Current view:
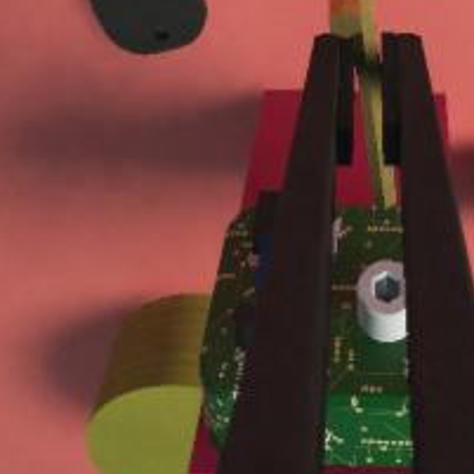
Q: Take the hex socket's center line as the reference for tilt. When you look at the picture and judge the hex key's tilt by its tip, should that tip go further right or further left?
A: The tip should go further left.
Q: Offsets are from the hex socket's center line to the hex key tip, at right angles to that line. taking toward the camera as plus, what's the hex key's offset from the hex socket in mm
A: -7.9 mm
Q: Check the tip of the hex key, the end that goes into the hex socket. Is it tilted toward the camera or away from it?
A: Away from it
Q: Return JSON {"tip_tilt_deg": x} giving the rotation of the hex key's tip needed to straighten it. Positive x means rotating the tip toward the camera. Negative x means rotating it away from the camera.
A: {"tip_tilt_deg": 5}
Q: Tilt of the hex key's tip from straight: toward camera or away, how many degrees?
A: Away, 5°
